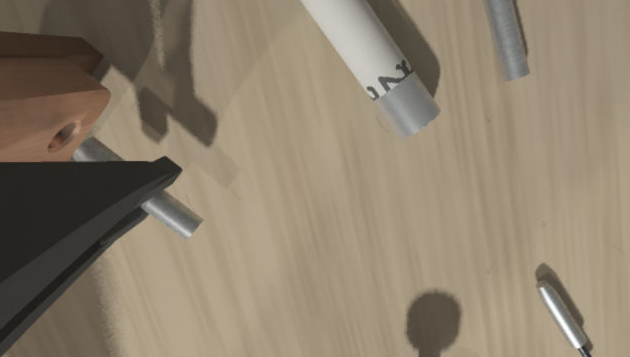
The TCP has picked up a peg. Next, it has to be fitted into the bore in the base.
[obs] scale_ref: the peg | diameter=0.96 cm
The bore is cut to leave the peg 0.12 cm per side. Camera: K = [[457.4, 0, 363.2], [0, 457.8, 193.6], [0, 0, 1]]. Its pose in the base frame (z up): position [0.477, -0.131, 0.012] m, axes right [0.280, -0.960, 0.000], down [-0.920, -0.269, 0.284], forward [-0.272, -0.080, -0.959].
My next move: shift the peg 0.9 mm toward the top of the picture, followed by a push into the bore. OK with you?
Not yet. That move goes the wrong way. Shift the peg 0.9 mm toward the bottom of the picture. Then guide it straight in.
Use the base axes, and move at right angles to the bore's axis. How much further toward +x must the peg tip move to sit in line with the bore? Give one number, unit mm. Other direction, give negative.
-0.4
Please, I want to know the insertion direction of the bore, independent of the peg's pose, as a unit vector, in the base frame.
[0.42, 0.91, 0.00]
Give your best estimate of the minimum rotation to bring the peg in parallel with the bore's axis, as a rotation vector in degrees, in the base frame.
[-2, 1, 1]
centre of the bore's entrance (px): (65,136)
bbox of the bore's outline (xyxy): [50, 122, 79, 150]
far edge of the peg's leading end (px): (87,149)
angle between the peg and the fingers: 92 degrees
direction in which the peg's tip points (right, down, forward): [-0.74, -0.63, -0.22]
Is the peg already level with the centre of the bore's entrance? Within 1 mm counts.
no
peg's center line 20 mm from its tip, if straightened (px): (133,184)
